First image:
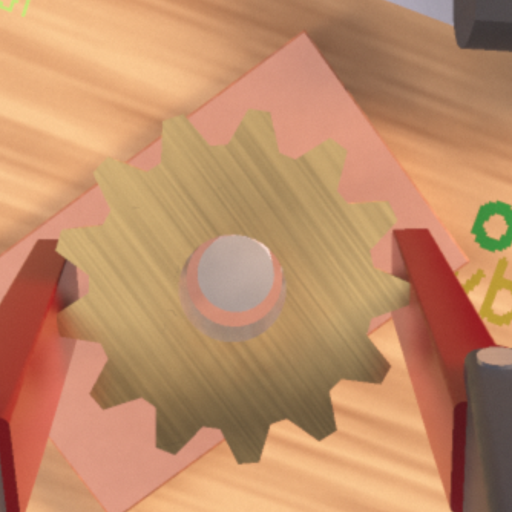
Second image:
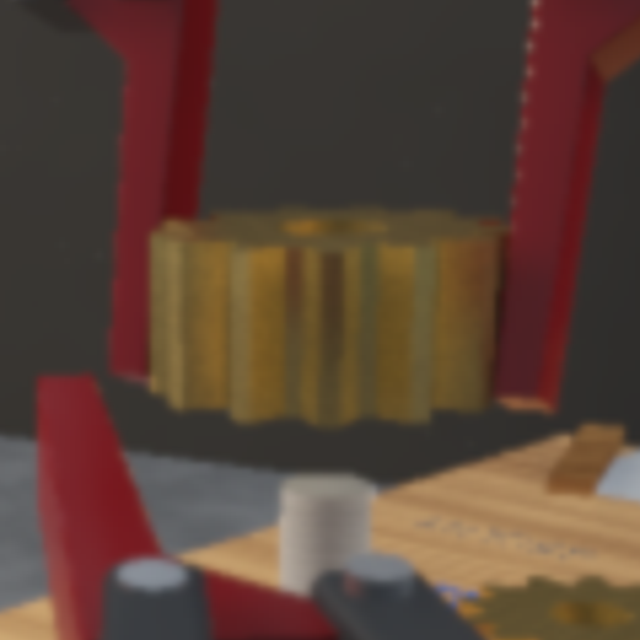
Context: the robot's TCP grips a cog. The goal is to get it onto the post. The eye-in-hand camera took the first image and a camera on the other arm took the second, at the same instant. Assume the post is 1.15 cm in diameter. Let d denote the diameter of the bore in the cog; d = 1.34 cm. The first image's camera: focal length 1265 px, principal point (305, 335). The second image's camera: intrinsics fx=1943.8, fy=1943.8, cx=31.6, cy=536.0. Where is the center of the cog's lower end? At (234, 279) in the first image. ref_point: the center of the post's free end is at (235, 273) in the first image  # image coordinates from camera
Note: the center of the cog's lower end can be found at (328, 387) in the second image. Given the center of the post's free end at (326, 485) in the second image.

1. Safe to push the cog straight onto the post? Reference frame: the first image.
Yes. It's lined up and straight, so guide it straight on.
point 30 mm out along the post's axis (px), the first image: (232, 287)
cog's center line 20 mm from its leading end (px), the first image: (232, 288)
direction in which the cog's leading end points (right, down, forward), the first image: [-0.04, -0.11, 0.99]
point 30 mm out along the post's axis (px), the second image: (331, 250)
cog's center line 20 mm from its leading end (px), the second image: (331, 227)
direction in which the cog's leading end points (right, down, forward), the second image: [0.03, 0.96, 0.27]
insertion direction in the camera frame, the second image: [0.02, 0.96, 0.28]
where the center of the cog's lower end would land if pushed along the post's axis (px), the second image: (326, 485)
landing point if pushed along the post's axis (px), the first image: (235, 273)
